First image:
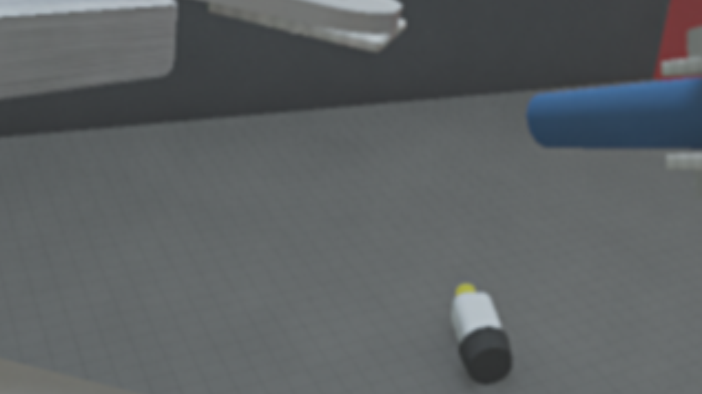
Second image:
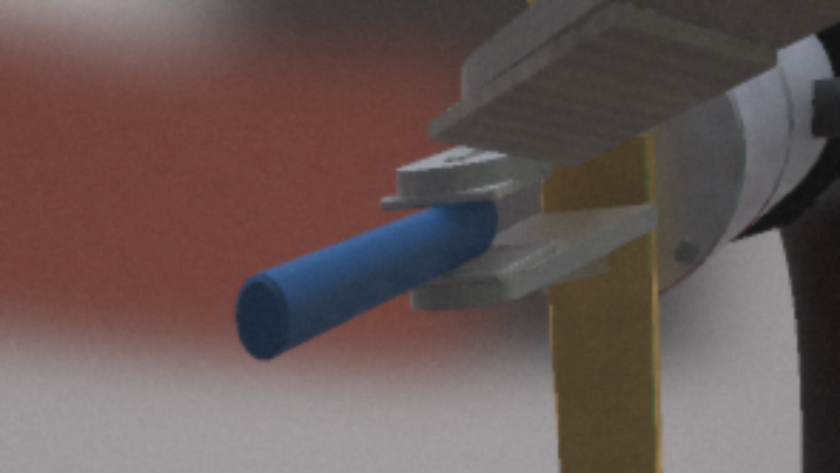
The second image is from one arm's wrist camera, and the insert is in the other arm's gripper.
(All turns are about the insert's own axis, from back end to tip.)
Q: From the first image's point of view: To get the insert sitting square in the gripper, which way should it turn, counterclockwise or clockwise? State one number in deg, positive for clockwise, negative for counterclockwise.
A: 15.5

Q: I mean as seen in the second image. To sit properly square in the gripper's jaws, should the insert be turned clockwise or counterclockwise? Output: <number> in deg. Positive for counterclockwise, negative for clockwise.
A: 15.5

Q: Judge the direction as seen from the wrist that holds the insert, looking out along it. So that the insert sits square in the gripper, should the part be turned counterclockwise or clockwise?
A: Clockwise

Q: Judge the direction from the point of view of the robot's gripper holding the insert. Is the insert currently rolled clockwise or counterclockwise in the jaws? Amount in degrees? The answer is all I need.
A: Counterclockwise, 15.5°
